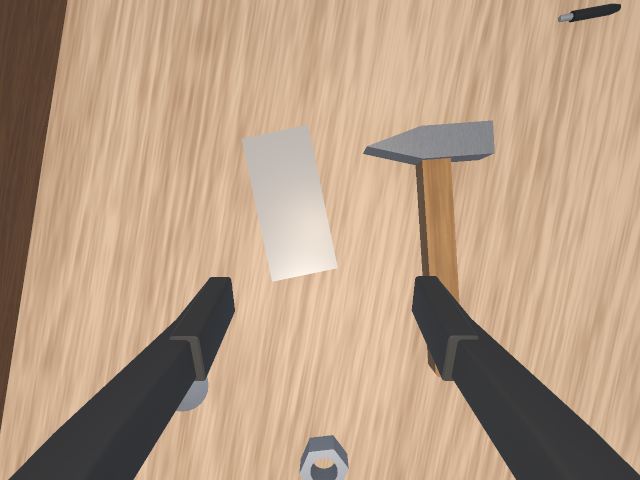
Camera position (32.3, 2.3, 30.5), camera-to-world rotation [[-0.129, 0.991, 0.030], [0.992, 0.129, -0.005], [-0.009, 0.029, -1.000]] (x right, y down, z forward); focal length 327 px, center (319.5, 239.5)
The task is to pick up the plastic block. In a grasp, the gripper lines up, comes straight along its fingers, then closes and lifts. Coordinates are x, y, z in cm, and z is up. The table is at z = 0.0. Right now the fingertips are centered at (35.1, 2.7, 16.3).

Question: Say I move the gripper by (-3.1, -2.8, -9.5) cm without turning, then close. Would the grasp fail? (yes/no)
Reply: yes

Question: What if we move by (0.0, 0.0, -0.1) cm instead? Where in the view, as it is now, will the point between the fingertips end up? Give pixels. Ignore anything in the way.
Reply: (323, 294)

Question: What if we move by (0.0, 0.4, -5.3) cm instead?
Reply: (329, 278)
